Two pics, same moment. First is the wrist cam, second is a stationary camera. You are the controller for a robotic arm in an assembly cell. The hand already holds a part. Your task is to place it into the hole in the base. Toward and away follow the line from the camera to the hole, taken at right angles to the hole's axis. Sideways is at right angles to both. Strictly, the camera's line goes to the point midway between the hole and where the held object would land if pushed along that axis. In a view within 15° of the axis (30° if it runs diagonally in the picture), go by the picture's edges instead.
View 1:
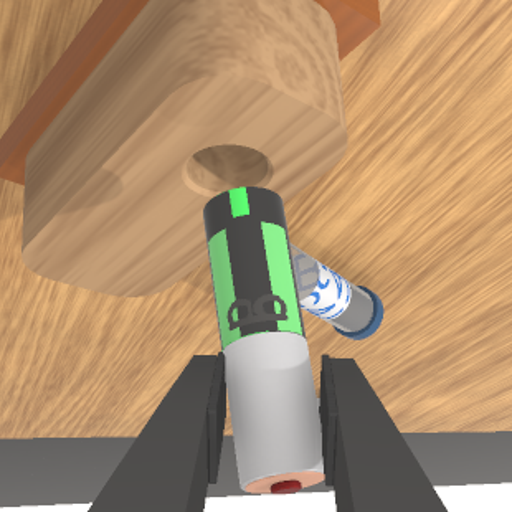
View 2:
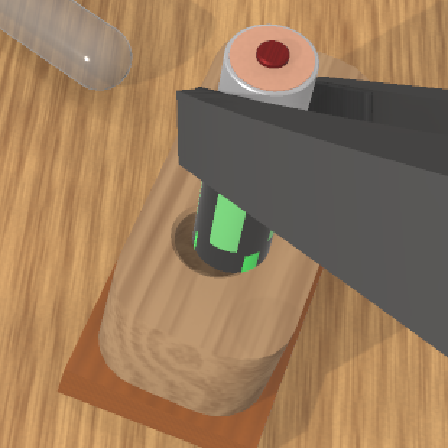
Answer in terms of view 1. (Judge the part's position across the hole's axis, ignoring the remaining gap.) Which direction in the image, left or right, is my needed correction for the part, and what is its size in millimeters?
Left, 2 mm
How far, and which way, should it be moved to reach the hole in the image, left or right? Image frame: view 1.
2 mm left
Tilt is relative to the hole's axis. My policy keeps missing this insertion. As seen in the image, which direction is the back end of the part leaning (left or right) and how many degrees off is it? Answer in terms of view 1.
Right, 5 degrees
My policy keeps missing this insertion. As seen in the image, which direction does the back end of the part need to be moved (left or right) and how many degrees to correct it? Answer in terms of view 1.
Left, 5 degrees
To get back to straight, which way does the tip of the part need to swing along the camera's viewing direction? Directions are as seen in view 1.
Away from the camera
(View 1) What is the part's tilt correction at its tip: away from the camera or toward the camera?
The tip needs 2° away from the camera.
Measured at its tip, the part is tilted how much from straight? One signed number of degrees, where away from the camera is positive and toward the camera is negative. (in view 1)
-2°
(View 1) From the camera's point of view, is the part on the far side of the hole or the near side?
The near side
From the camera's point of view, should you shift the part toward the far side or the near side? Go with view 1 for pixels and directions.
The far side
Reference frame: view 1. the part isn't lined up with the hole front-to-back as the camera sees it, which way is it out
forward, toward the camera
